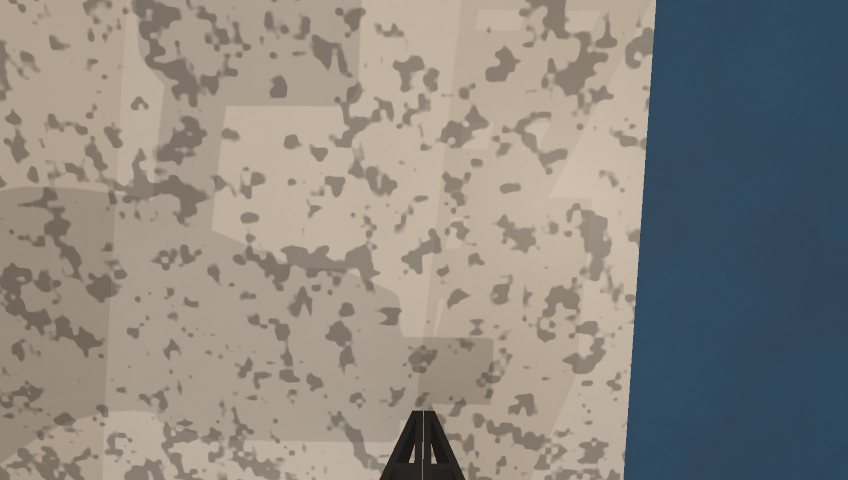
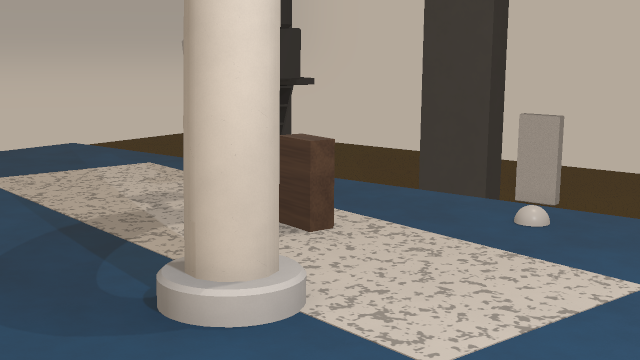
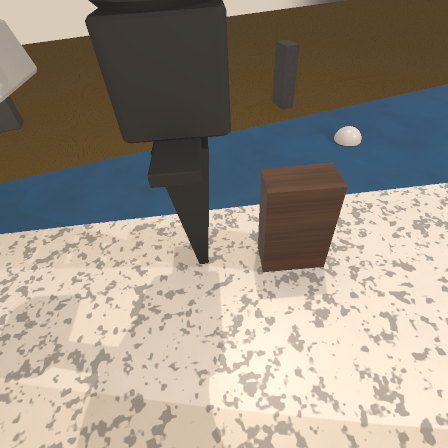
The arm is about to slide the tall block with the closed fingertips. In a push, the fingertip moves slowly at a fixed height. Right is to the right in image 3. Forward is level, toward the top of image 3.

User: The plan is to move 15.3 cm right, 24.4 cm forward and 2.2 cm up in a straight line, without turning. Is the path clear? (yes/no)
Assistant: yes
